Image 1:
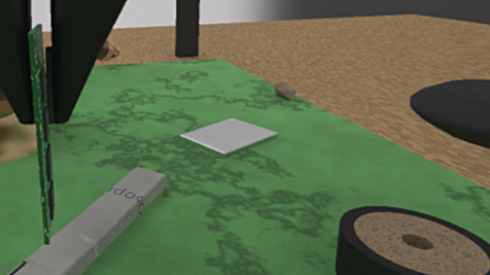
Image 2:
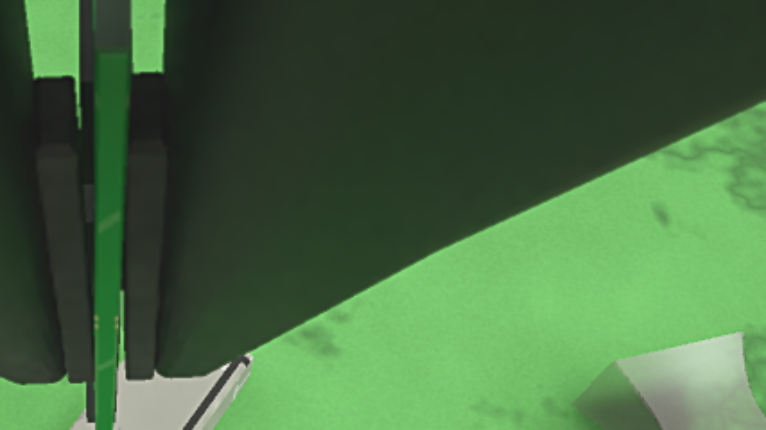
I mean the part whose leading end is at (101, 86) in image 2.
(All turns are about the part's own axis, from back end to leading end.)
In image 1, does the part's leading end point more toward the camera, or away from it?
toward

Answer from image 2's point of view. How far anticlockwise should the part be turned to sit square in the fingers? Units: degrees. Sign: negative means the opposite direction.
2.2

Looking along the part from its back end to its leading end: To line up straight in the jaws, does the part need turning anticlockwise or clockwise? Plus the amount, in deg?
anticlockwise, 2.2 degrees

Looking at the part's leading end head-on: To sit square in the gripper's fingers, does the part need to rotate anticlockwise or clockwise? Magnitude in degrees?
clockwise, 2.2 degrees

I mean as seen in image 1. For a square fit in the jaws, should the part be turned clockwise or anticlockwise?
clockwise
